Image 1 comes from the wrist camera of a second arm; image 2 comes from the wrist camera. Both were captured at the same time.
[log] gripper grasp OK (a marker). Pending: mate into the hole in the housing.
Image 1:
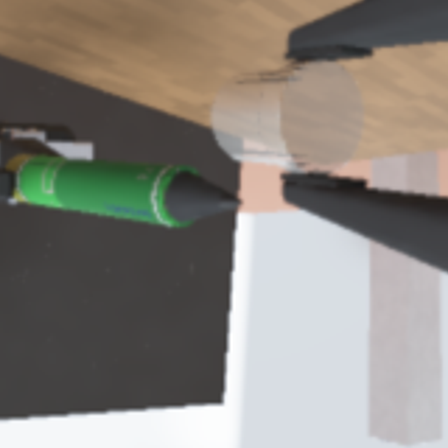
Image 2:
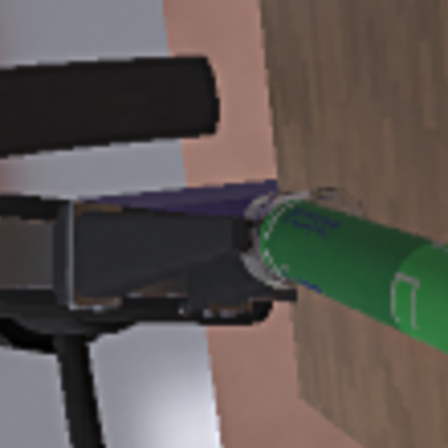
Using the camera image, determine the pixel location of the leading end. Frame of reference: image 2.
(256, 223)

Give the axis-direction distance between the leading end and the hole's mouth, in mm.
1.2

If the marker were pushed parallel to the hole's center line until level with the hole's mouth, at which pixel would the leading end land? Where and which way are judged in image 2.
(253, 224)

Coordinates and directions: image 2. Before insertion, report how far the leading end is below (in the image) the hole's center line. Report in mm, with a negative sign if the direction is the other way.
-5.4

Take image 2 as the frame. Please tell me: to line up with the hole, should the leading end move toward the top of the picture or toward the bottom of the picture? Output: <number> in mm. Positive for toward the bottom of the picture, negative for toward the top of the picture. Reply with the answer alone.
5.4

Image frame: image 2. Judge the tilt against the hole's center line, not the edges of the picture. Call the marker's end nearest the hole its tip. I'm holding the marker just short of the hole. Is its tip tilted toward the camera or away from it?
Away from the camera.

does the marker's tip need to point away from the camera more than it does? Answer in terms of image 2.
no

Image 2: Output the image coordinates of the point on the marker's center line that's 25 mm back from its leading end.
(304, 242)

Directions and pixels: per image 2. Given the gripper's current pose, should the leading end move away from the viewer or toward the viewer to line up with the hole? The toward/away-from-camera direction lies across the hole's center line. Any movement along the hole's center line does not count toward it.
Away

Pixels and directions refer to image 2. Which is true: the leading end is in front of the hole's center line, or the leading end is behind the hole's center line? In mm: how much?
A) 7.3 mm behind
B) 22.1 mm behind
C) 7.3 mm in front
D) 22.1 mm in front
D

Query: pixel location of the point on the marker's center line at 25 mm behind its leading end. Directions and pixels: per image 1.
(174, 195)

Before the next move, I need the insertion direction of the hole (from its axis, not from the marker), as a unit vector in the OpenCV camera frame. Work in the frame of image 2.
[-0.59, -0.04, 0.81]

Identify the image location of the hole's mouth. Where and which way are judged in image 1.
(247, 116)

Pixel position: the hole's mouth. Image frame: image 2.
(334, 231)

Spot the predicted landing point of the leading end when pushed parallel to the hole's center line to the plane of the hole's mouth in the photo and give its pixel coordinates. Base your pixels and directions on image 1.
(243, 203)

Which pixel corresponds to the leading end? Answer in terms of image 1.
(240, 202)

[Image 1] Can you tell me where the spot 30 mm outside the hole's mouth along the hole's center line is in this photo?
(188, 116)

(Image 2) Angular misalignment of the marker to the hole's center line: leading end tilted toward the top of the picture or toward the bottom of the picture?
Up

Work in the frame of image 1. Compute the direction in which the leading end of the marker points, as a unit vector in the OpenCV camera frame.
[0.75, 0.02, -0.66]

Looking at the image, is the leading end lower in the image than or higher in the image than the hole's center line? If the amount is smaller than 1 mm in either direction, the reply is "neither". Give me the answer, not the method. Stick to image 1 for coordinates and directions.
Lower
